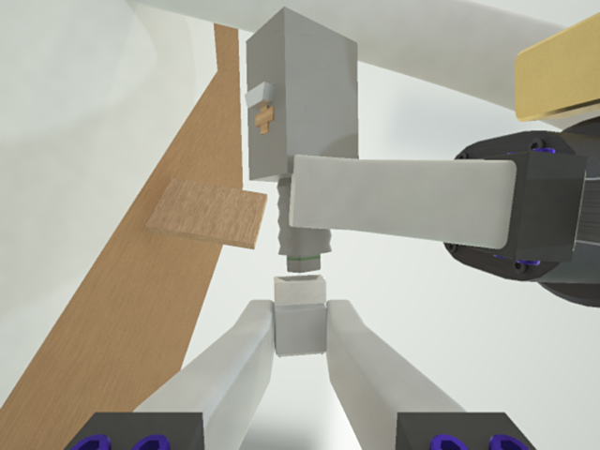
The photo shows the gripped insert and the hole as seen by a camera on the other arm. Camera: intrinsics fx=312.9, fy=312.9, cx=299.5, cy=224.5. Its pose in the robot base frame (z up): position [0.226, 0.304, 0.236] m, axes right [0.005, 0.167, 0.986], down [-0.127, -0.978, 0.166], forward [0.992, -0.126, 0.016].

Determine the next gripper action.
Tilt the gripped insert's back end 3° toward the viewer, pivoting on its tip. Roll it 31° clockwise, as seen from its back end. Shift the gripped insert 2.3 mm to the left and 4.3 mm toward the viewer. Then push it straight in.
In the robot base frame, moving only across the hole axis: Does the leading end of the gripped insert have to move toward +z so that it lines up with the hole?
No
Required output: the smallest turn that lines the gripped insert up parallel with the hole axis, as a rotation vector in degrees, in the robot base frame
[0, 1, 3]
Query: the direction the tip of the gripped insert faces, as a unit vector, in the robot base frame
[-0.10, -0.98, 0.18]
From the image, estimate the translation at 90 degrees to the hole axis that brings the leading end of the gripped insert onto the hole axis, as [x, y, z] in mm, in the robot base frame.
[-4.3, -0.2, -2.3]
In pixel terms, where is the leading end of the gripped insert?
(306, 270)
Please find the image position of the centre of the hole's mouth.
(299, 278)
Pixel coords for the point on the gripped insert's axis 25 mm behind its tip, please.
(304, 194)
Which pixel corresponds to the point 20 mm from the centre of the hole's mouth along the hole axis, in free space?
(298, 214)
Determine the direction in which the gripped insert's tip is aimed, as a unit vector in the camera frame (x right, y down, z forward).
[0.02, 1.00, 0.03]
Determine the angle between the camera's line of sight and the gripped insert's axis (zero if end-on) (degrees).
80
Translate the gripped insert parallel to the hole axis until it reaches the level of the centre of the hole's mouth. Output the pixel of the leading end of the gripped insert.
(306, 274)
